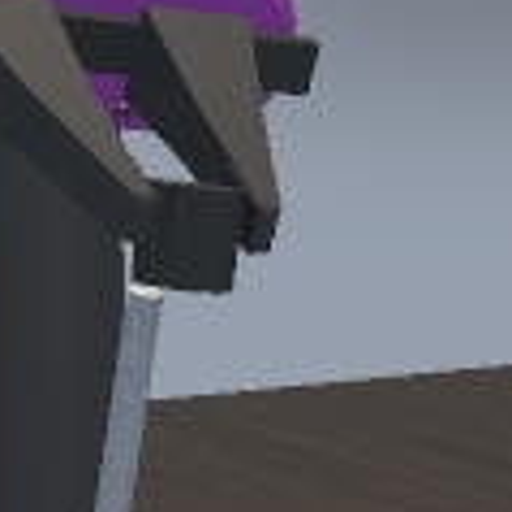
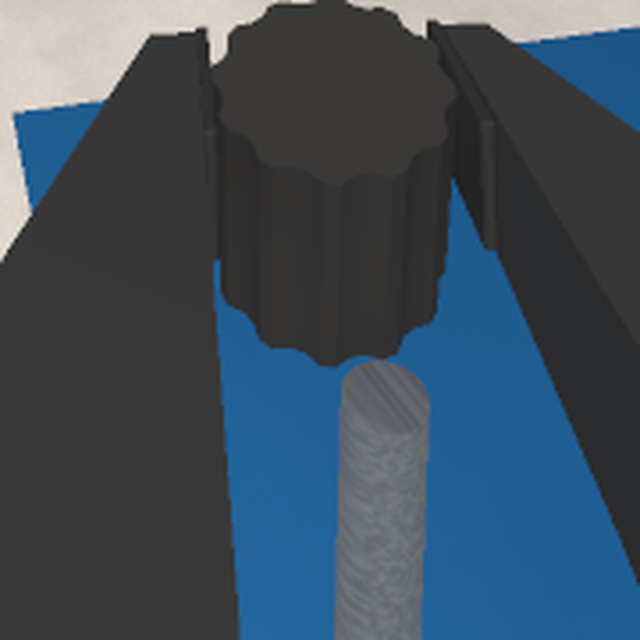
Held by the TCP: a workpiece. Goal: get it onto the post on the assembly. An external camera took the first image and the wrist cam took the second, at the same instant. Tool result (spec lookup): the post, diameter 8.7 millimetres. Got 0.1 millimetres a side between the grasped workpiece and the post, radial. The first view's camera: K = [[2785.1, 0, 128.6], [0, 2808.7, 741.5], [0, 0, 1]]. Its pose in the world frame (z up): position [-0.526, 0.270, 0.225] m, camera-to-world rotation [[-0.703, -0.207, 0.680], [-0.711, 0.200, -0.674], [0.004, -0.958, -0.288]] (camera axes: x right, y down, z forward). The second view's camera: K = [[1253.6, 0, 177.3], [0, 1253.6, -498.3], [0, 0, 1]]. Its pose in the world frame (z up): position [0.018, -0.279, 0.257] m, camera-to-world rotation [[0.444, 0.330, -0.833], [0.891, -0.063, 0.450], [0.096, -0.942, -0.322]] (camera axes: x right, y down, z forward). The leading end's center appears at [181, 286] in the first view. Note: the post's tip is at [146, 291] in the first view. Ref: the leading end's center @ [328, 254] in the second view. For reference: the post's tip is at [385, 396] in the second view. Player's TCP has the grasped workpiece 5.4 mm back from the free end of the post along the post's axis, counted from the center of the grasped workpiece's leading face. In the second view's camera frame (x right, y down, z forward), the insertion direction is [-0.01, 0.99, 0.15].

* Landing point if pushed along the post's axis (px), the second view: [326, 299]

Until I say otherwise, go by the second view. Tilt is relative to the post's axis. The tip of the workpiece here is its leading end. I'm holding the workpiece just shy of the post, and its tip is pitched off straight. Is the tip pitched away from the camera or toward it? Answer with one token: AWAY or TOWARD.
AWAY
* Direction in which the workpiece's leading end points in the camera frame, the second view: [0.02, 0.94, 0.33]
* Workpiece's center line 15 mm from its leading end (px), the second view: [330, 147]

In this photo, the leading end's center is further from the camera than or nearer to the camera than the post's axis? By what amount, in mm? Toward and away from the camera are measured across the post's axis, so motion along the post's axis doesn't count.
12 mm further
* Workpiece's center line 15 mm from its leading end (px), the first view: [189, 222]
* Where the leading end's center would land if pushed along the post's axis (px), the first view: [178, 308]

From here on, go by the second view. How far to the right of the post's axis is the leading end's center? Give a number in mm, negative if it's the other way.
-6

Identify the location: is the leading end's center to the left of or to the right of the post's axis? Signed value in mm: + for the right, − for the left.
-6
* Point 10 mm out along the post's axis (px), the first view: [152, 250]
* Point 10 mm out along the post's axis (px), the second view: [388, 306]

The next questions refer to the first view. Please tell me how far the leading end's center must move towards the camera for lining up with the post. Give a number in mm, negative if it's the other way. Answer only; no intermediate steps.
-10

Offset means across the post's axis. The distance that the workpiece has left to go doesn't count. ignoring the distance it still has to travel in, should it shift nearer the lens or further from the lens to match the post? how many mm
further from the lens, 10 mm
